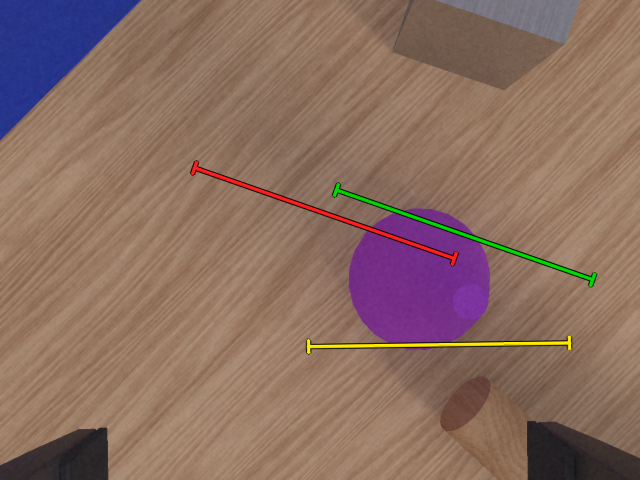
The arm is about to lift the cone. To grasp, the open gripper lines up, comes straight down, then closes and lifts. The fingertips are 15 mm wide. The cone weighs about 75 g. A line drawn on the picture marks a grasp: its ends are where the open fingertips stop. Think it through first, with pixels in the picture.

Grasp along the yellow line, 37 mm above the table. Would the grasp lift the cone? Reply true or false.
Open fingertips: (308, 346) and (569, 342)
Way in: clear.
The fingers overlap it by 13 mm from their tips.
They meet a corner or a slope.
That's too steep for friction to hold.
Answer: false
